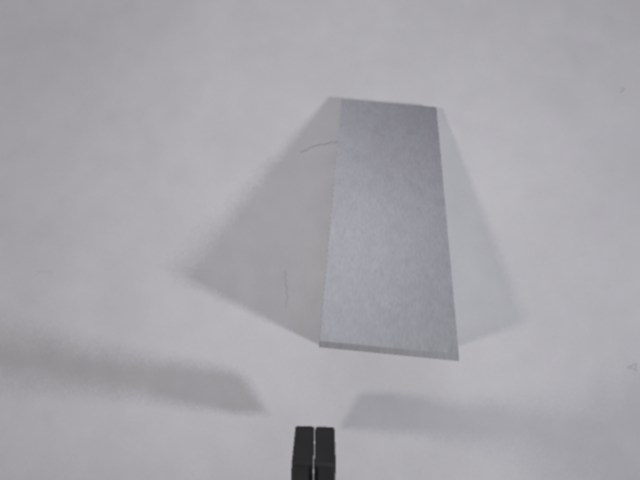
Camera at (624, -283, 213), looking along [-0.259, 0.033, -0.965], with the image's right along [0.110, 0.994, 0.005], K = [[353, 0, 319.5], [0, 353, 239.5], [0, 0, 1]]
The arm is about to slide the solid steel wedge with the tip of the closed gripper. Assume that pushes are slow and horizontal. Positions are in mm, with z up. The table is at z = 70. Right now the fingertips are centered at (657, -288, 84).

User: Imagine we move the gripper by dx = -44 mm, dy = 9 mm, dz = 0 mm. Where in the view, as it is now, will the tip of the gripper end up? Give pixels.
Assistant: (327, 302)

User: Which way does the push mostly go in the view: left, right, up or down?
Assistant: up

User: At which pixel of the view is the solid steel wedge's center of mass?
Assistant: (384, 244)

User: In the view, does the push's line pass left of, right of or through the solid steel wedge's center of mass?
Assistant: Left of it

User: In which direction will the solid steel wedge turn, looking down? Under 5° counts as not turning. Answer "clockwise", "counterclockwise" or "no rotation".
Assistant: clockwise
